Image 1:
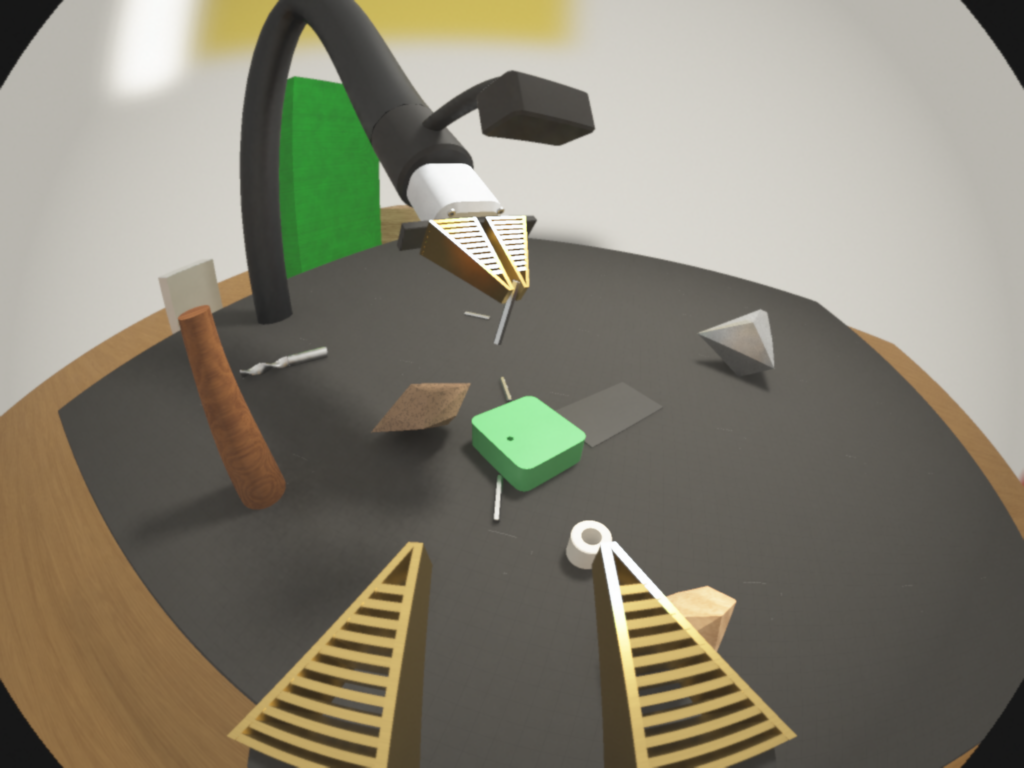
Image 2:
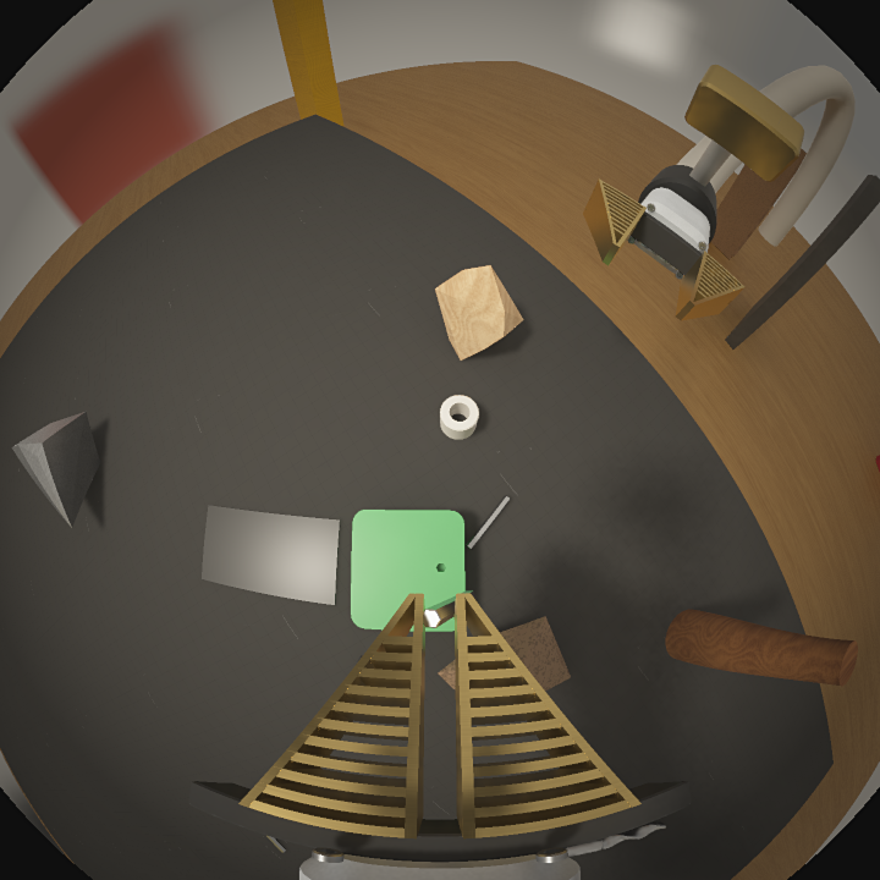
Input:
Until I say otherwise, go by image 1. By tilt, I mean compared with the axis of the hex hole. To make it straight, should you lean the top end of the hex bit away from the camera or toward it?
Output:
toward

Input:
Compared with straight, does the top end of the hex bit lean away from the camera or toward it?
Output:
away

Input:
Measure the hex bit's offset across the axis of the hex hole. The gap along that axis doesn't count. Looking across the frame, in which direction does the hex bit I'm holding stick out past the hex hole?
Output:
To the left.

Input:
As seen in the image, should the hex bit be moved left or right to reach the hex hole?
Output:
Right

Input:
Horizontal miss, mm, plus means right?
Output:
-10.8 mm

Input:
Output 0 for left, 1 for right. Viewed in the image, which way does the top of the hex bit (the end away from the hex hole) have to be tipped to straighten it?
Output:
0

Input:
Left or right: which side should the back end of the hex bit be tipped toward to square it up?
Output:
Left
